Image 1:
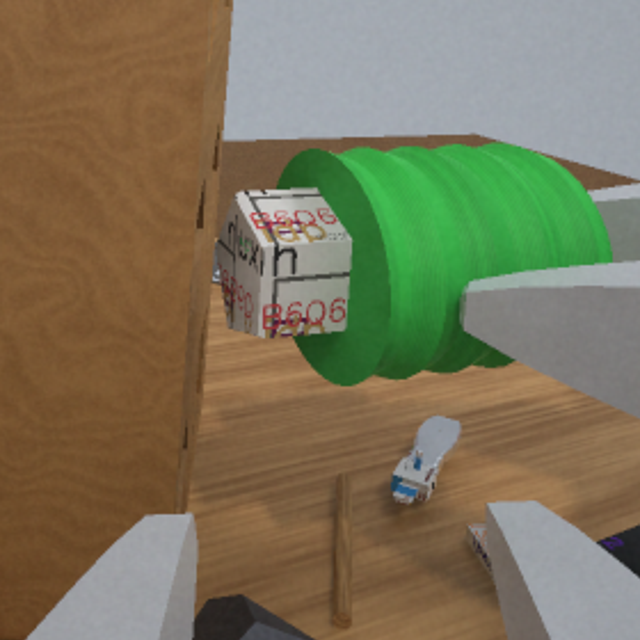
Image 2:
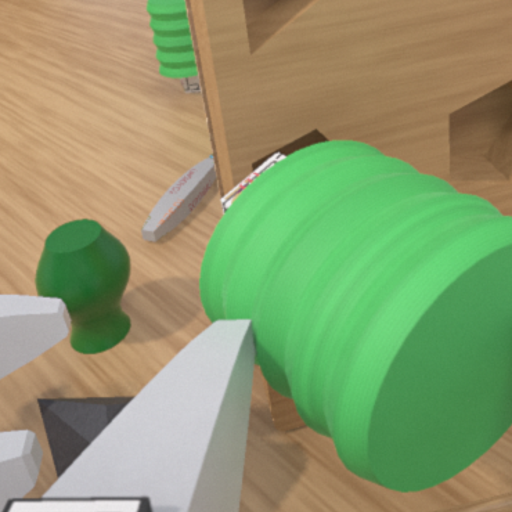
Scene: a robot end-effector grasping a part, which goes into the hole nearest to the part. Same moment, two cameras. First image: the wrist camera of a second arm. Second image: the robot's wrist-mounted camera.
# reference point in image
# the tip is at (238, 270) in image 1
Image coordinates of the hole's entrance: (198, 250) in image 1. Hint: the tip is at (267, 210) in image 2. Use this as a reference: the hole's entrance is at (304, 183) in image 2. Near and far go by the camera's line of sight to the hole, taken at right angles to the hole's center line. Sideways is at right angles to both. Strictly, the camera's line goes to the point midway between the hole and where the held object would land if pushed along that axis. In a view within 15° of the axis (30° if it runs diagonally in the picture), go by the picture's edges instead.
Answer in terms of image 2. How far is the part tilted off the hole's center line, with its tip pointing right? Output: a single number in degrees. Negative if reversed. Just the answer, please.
-21
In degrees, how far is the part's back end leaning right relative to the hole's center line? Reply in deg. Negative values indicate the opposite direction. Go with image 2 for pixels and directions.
21
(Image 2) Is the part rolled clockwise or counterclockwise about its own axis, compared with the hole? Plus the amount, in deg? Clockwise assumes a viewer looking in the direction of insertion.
0°
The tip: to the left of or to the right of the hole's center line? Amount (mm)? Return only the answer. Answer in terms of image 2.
Left, 11 mm
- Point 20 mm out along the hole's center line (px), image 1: (293, 258)
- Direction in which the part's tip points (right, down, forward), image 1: [-0.95, 0.04, -0.32]
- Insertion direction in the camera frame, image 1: [-1.00, -0.08, 0.02]
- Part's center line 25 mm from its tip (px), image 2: (329, 253)
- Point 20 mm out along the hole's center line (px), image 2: (325, 225)
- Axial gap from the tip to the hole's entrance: 9 mm
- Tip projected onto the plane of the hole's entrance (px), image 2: (260, 191)
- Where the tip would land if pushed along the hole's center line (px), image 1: (193, 266)
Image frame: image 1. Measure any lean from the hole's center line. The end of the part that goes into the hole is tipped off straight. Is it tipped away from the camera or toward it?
toward
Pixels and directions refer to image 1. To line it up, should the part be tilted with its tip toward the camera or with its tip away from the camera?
Tilt it 20° with its tip away from the camera.
